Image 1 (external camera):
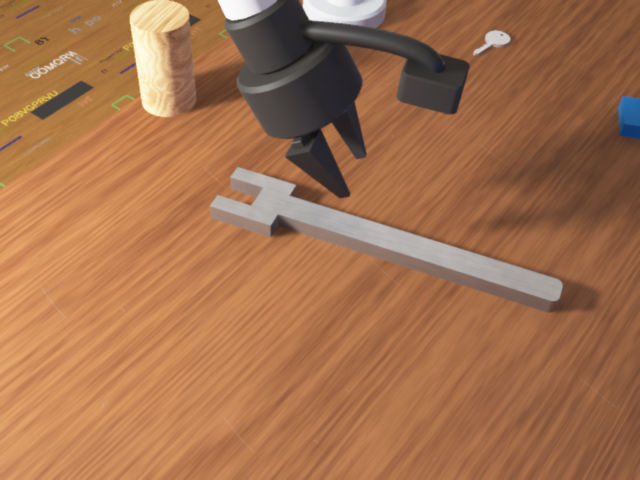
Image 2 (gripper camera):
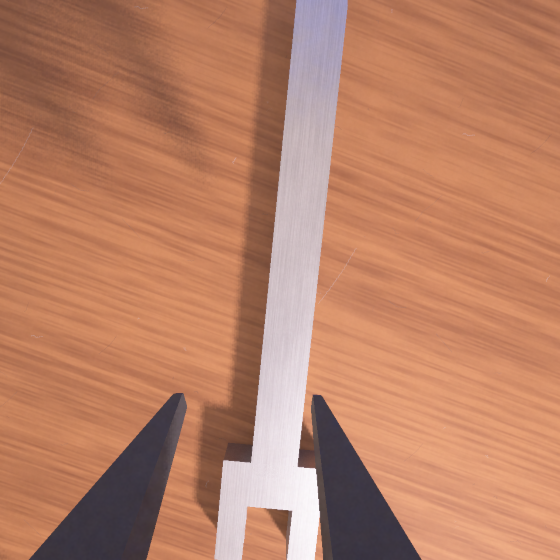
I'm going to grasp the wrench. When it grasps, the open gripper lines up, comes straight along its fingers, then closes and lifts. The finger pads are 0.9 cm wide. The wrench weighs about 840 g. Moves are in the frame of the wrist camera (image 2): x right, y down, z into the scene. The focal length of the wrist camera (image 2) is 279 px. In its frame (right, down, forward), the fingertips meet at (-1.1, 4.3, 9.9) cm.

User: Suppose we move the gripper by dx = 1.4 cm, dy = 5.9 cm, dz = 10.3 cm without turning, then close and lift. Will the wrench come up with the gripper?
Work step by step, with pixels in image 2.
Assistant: Open fingertips: (252, 419) and (314, 420)
Their height above the table: -4.5 cm
Way in: a finger hits the wrench at (236, 552).
Answer: No

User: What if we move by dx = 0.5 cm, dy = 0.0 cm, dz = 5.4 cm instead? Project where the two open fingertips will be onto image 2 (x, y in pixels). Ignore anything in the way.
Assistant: (227, 357) and (309, 358)

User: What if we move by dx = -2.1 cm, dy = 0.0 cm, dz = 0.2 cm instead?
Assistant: (129, 397) and (254, 398)
